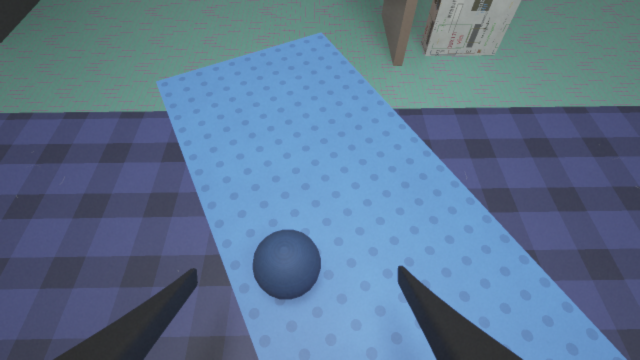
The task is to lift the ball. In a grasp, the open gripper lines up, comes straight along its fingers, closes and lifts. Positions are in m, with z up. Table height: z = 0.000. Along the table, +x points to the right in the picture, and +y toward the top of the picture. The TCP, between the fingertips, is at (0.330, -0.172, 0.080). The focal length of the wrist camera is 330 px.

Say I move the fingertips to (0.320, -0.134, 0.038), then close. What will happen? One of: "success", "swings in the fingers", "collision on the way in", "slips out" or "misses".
slips out

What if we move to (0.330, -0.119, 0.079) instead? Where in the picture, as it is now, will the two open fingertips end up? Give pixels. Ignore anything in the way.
(217, 185) and (384, 183)

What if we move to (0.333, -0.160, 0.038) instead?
(226, 280) and (385, 278)

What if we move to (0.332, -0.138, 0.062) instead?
(222, 228) and (386, 226)

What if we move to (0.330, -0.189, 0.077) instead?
(191, 315) and (401, 312)

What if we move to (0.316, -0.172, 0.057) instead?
(182, 290) and (361, 288)

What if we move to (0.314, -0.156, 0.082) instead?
(170, 243) and (361, 240)

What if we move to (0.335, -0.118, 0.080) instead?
(226, 182) and (393, 180)

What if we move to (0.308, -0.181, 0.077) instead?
(148, 297) and (351, 294)
